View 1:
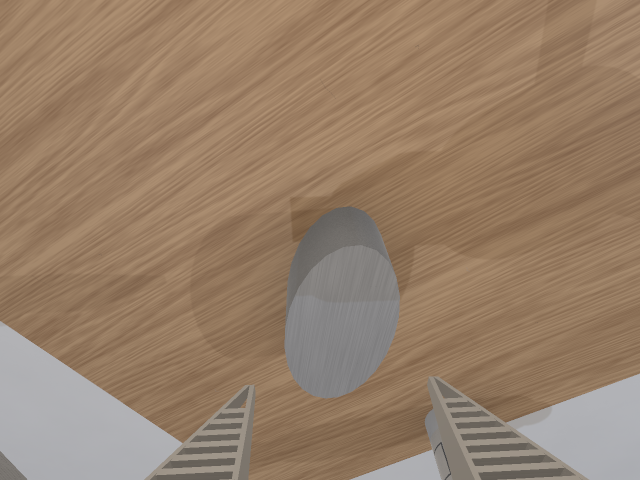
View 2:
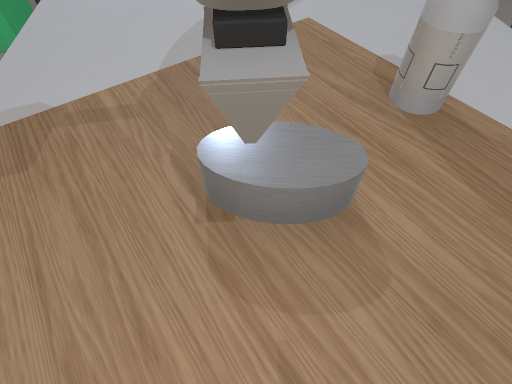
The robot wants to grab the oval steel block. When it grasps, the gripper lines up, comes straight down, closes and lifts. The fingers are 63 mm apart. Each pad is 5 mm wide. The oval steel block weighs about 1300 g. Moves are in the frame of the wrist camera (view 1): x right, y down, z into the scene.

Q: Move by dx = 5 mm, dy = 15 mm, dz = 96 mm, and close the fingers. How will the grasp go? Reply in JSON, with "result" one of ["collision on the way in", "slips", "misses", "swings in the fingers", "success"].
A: {"result": "slips"}
